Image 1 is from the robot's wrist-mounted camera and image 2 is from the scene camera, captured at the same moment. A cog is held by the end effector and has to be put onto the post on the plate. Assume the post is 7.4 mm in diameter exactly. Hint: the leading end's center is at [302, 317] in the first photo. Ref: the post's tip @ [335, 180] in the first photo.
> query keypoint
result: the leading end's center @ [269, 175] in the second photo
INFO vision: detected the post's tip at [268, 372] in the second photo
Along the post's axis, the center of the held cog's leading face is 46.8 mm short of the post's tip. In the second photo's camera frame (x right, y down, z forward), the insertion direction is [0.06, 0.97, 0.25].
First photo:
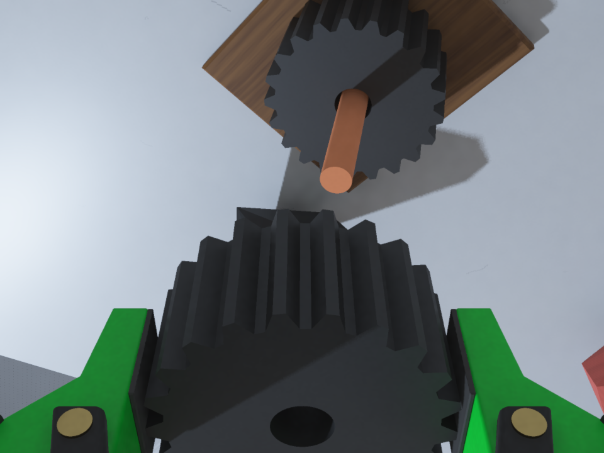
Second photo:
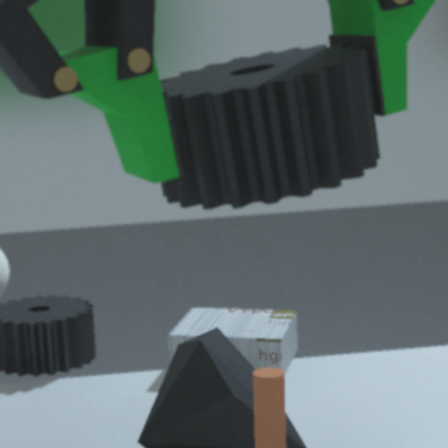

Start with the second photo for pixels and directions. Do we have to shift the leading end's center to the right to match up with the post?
No

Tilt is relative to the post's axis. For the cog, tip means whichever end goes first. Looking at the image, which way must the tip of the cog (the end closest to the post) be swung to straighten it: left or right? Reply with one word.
left

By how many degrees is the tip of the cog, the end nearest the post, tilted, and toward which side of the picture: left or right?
8° to the right

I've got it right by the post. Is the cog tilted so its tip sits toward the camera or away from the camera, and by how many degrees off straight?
Tip away from the camera, 6°

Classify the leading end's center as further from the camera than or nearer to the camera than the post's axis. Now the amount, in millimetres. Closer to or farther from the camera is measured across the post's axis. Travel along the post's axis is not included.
Nearer, 3 mm
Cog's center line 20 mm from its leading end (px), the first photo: [302, 408]
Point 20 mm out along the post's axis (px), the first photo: [323, 235]
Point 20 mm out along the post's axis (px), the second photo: [266, 289]
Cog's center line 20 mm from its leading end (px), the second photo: [254, 85]
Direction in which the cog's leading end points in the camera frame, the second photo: [0.21, 0.92, 0.32]
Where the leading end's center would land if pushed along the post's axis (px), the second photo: [274, 376]
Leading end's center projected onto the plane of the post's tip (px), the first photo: [336, 169]
